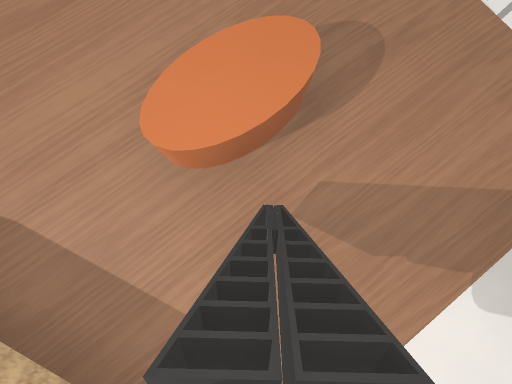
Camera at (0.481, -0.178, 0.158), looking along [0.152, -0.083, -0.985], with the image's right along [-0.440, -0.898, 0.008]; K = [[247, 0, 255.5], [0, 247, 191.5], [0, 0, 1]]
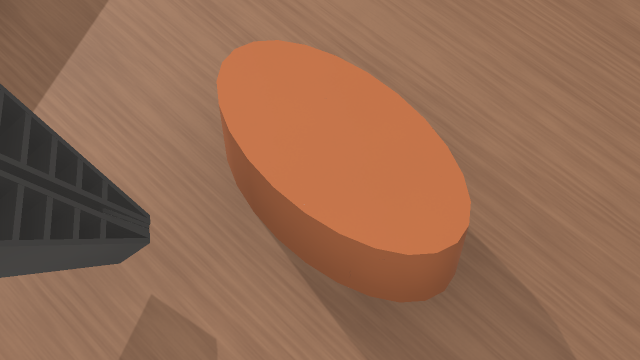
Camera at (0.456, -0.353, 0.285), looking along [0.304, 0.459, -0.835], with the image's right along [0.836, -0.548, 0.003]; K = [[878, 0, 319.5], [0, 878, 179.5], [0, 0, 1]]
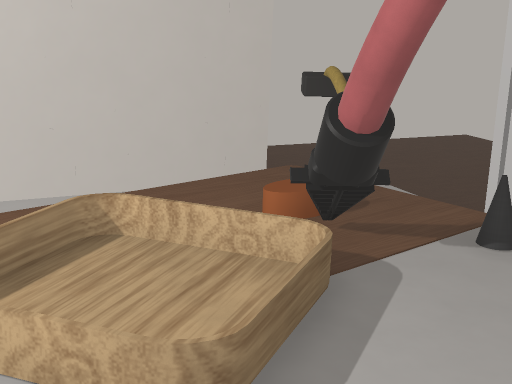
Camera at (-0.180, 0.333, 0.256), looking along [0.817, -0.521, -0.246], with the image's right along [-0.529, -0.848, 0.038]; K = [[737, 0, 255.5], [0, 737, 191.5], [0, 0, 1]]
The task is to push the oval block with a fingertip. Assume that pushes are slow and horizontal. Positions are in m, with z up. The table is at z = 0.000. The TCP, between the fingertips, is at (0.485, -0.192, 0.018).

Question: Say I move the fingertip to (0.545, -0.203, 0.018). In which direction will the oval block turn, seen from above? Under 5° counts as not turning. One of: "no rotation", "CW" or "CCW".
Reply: no rotation

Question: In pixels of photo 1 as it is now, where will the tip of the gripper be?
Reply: (243, 120)

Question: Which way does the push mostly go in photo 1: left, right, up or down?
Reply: up

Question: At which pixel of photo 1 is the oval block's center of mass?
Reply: (235, 97)

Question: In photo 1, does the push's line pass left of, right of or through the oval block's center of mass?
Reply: Through it

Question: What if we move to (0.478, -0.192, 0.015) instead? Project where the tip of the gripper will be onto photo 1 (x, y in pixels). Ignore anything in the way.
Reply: (277, 228)
